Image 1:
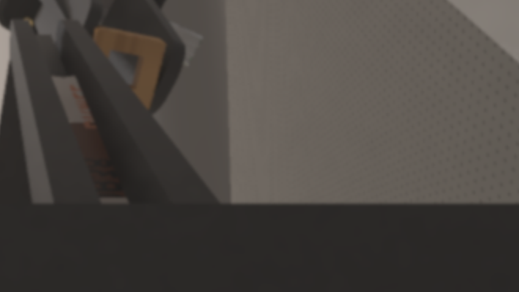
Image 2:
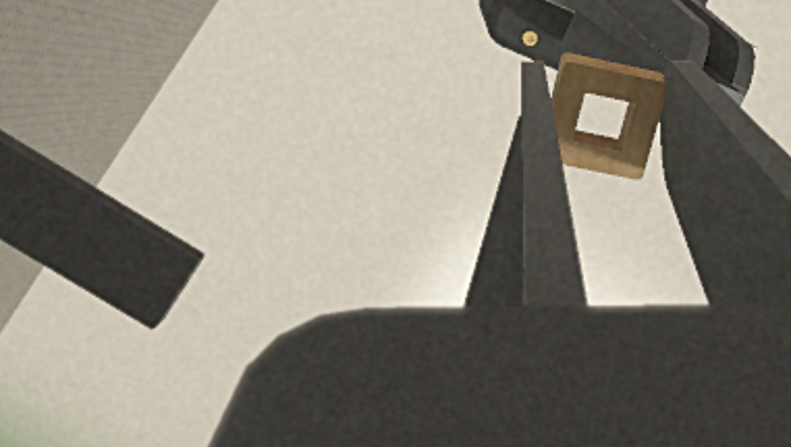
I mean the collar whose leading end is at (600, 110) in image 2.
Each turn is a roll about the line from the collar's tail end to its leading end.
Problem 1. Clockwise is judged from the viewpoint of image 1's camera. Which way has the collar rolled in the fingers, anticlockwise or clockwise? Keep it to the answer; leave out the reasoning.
Anticlockwise
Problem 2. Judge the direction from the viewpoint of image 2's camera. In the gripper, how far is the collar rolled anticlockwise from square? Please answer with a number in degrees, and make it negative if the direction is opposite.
-13
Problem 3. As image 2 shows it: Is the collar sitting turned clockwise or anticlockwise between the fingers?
Clockwise
